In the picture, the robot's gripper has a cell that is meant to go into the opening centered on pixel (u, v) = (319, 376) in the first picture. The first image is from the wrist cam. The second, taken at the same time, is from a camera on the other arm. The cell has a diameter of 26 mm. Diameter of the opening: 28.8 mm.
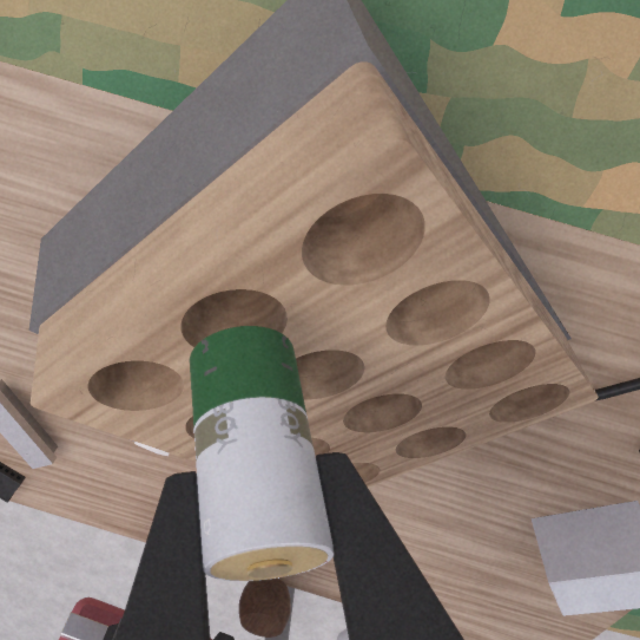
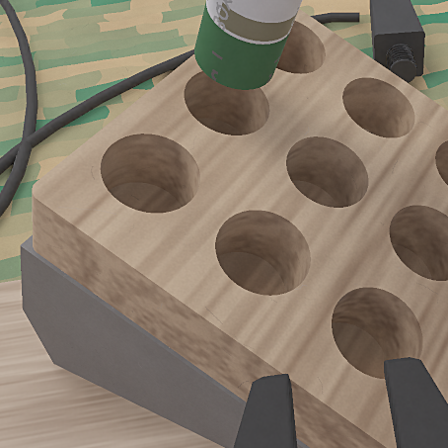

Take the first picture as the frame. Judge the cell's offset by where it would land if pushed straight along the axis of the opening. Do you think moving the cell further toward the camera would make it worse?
Yes
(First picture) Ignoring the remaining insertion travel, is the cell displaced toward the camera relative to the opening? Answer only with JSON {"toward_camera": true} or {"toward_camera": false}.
{"toward_camera": true}
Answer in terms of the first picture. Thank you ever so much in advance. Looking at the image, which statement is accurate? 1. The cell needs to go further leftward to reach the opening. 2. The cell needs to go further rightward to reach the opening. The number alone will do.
2
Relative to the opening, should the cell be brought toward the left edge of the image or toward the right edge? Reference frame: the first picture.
It should be brought toward the right edge.
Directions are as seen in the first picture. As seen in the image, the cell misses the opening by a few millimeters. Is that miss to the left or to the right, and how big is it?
To the left, 20.2 mm
